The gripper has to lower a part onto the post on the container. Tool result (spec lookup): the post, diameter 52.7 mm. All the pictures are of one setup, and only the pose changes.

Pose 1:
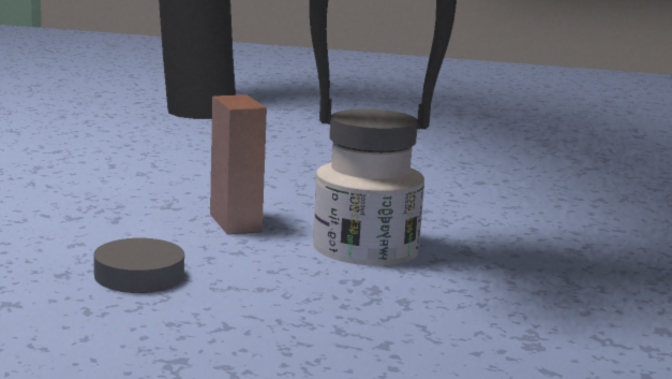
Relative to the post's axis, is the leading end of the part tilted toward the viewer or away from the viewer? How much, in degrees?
0.0°

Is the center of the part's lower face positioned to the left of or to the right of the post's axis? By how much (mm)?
0 mm
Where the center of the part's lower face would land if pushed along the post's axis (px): (372, 143)

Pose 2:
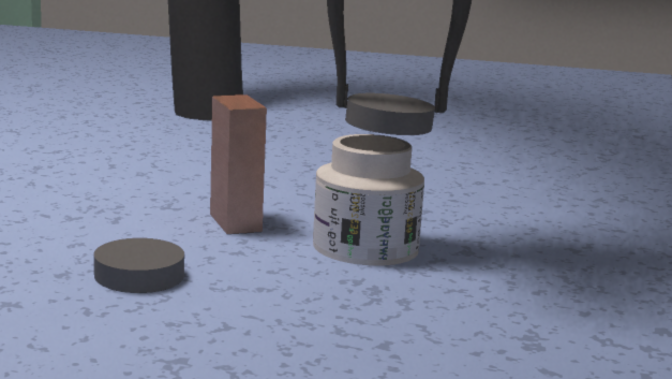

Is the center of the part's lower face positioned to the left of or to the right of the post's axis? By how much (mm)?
Right, 10 mm
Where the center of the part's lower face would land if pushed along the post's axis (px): (386, 143)

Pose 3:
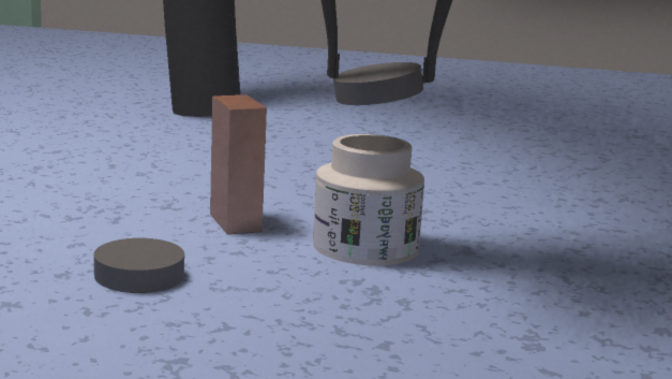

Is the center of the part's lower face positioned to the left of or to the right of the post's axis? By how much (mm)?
Right, 3 mm
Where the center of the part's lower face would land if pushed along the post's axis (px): (376, 143)

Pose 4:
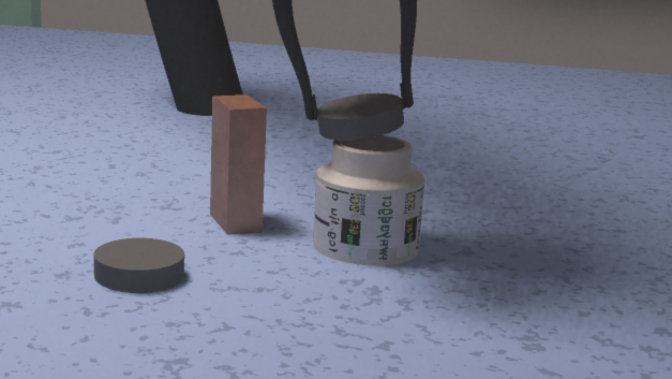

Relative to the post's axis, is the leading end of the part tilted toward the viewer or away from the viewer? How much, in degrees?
Away, 4.4°

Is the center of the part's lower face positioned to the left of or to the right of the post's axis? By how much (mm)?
Left, 8 mm
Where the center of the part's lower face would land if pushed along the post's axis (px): (360, 138)
